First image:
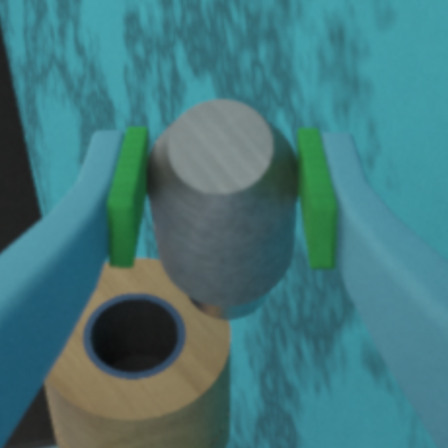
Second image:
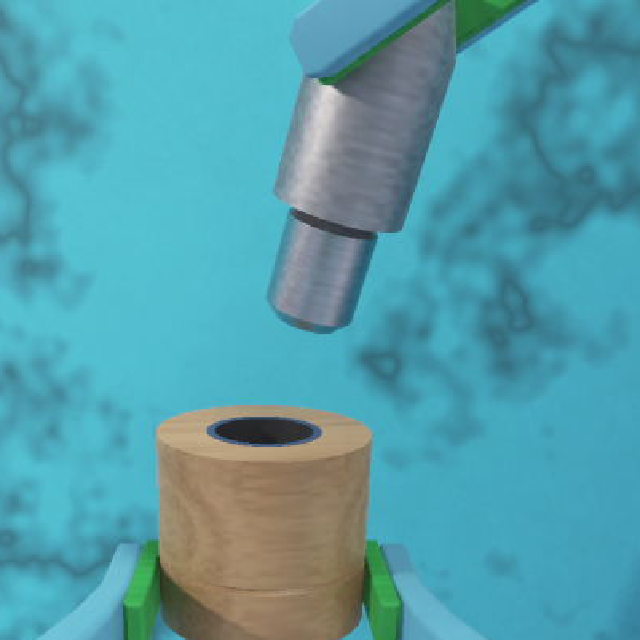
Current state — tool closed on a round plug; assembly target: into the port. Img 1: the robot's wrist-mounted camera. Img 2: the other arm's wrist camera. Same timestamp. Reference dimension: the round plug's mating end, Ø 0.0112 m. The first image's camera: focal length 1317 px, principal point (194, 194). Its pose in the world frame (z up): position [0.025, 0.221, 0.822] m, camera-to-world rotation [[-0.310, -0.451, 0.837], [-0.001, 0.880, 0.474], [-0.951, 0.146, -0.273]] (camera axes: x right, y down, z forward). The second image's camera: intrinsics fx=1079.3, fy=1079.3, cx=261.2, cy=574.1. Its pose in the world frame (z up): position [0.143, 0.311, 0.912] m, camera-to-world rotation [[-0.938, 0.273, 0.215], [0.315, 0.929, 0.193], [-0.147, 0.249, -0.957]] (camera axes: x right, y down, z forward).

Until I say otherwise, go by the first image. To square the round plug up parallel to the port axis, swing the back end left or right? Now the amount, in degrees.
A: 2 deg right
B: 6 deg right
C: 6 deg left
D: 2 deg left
A
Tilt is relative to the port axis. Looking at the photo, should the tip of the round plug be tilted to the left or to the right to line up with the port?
To the left.
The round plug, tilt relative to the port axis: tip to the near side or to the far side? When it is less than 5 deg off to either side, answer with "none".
Far side
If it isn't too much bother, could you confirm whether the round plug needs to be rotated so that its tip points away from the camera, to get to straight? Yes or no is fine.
No
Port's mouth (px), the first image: (134, 335)
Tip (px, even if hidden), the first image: (228, 282)
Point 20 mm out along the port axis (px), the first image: (125, 243)
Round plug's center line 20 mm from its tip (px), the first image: (224, 221)
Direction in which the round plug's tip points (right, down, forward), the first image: [0.04, 0.40, 0.92]
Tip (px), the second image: (305, 321)
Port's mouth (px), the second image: (264, 431)
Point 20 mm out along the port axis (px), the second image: (267, 256)
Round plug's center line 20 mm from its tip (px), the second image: (352, 157)
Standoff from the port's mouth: 11.1 mm
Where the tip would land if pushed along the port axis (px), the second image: (302, 408)
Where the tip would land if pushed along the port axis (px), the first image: (228, 331)
